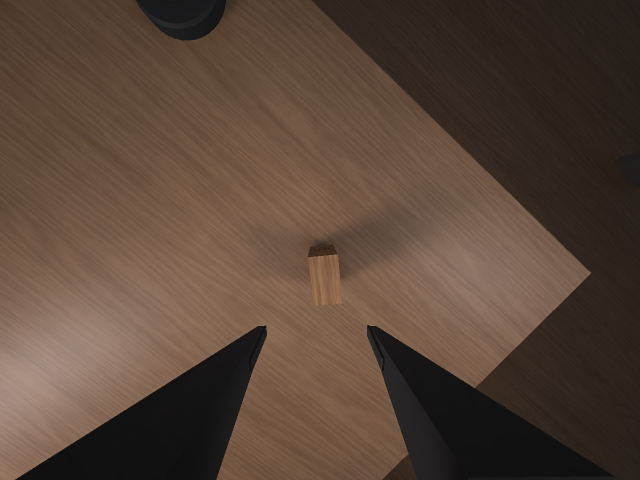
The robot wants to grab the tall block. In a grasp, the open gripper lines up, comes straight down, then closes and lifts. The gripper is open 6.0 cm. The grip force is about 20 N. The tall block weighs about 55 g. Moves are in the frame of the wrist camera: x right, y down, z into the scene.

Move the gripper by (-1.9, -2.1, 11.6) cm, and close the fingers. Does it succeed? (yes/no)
no

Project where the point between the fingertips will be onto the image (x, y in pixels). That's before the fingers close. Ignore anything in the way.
(300, 270)

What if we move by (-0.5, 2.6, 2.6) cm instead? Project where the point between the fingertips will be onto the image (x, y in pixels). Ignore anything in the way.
(311, 352)

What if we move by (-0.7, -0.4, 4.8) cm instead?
(308, 303)

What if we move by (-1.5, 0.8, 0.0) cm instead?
(291, 343)

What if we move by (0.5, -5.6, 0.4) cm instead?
(324, 236)

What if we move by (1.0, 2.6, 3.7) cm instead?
(330, 346)

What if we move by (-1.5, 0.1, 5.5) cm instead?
(300, 307)

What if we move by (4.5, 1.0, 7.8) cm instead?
(366, 309)

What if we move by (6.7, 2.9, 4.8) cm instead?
(401, 343)
